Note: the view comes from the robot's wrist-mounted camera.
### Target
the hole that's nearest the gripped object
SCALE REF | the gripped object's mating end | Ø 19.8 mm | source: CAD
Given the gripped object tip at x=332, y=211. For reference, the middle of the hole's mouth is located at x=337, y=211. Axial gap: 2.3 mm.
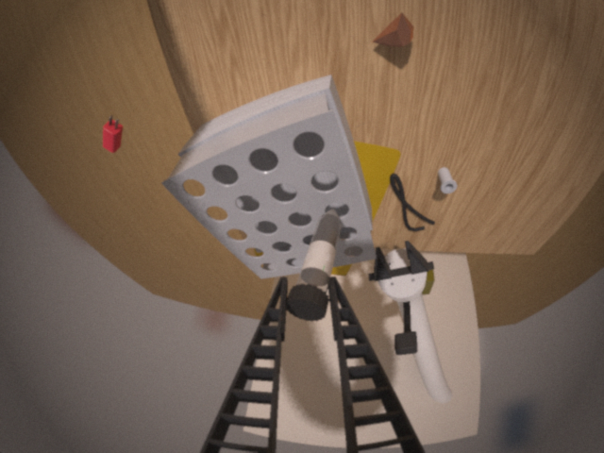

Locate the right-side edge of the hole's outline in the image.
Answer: x=349, y=210

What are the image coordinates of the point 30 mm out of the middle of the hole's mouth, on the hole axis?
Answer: x=339, y=238

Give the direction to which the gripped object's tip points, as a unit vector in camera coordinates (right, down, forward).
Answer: [0.25, -0.62, 0.74]

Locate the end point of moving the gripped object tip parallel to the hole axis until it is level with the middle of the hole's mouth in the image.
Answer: x=332, y=209

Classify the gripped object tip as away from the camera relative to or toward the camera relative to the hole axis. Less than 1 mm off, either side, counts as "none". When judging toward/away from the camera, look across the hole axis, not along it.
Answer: toward

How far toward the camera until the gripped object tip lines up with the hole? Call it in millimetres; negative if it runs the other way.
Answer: -3.1

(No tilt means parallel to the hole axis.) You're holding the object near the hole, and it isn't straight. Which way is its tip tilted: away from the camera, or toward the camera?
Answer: away

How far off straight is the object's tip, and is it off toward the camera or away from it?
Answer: 13.0°, away from the camera

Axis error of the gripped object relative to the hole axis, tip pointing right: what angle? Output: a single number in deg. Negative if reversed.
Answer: +11.1

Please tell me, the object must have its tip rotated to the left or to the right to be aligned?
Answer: To the left.
